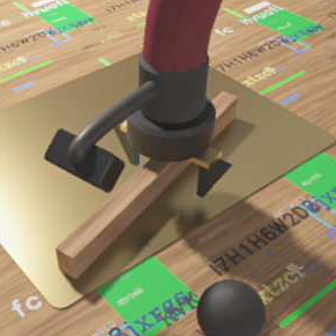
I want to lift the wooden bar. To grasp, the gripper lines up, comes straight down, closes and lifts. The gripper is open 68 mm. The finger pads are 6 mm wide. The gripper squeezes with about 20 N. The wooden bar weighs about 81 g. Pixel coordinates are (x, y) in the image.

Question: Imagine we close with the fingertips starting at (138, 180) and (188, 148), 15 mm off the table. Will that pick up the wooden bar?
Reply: No.
